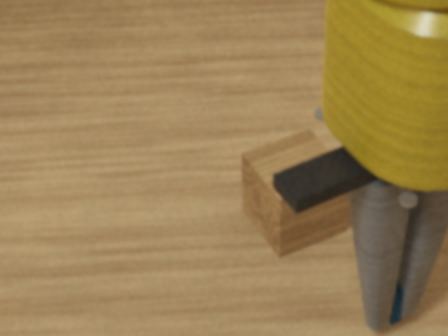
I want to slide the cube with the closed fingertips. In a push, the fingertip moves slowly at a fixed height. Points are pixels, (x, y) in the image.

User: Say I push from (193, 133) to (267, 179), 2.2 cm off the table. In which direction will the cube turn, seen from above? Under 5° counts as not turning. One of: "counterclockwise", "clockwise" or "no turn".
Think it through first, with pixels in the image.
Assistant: In the image, it goes mostly right.
The center of mass is at (294, 193). Projected to the push's height, it's at (295, 176).
The push's line passes below the center of mass.
Pushing right, below the center of mass, turns it counterclockwise.
Answer: counterclockwise
